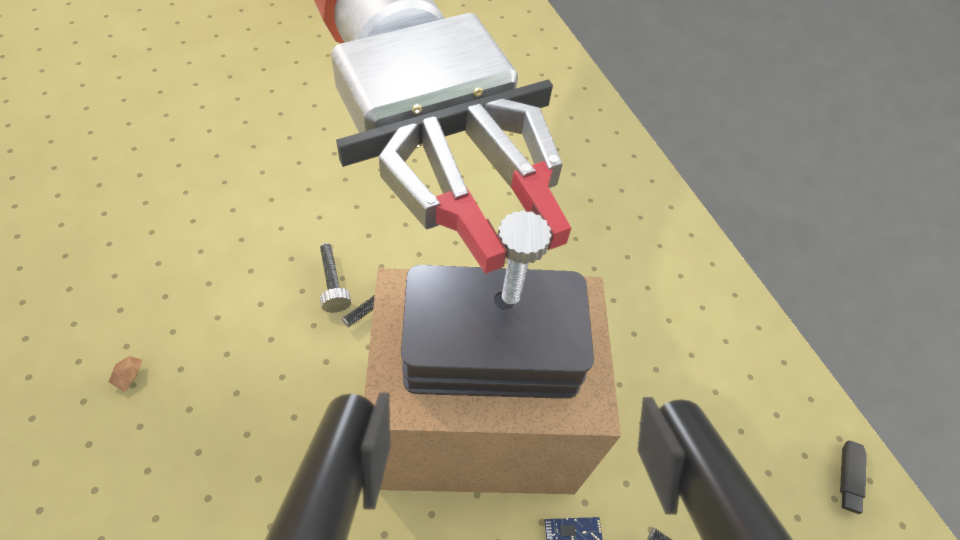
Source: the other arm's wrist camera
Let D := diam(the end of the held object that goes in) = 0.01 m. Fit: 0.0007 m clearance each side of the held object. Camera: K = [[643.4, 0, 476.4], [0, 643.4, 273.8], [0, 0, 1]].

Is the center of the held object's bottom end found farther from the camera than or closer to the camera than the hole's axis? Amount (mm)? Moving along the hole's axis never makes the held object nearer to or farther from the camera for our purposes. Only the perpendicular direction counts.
closer, 1.3 mm
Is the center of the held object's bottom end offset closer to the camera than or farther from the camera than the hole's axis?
closer
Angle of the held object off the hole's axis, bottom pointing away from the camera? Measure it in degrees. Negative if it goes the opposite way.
0
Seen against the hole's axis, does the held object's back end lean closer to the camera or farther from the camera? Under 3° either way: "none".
none
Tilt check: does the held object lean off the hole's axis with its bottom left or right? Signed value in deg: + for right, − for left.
0
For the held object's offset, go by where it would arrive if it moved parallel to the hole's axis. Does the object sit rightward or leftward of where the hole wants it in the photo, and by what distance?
Rightward, 3.0 mm
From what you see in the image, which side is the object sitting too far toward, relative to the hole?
The right
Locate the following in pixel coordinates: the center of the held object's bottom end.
x=510, y=296
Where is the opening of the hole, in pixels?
x=504, y=300
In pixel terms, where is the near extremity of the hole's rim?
x=502, y=309
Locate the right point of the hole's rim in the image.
x=514, y=302
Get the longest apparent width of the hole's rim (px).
21 px
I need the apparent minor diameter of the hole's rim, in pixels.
18 px
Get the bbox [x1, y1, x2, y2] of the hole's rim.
[493, 291, 514, 309]
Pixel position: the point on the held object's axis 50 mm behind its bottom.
x=522, y=242
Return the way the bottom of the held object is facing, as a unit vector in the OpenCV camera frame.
[-0.06, 0.53, 0.84]
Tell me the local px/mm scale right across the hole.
1.9
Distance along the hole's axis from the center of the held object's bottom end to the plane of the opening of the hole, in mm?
7.2 mm
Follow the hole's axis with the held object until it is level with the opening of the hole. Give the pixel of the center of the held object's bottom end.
x=509, y=303
